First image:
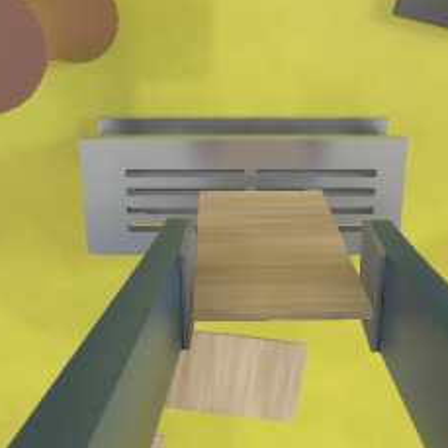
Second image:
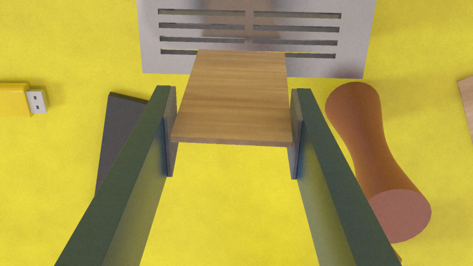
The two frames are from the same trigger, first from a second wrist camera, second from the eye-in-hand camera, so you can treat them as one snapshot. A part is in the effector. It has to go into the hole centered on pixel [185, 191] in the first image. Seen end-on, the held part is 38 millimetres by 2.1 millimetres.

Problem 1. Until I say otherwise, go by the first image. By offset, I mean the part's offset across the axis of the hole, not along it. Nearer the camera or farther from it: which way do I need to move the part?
Farther from it.
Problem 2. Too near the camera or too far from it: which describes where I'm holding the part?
Too near the camera.
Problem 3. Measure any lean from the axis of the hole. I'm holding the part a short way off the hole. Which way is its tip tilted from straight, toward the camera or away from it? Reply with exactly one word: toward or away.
toward
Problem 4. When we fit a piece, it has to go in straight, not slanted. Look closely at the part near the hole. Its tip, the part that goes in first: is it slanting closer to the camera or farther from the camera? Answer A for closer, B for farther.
A
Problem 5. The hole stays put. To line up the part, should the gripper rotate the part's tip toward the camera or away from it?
Rotate the tip 2° away from the camera.
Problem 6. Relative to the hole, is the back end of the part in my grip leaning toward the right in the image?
Yes
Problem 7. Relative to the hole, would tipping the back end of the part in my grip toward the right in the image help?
No
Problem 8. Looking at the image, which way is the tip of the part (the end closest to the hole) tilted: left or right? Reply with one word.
left
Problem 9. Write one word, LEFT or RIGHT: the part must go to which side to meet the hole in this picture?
LEFT
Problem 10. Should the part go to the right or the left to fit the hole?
It should go to the left.
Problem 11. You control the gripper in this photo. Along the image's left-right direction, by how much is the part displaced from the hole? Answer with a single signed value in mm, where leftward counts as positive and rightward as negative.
-23.9 mm
